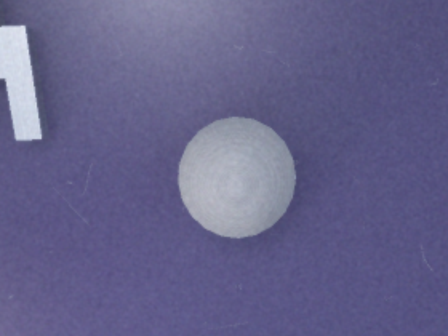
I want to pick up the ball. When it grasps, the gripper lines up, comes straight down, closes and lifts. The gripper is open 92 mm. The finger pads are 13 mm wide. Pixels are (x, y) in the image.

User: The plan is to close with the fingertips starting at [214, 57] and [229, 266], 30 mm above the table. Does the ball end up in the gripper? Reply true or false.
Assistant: true
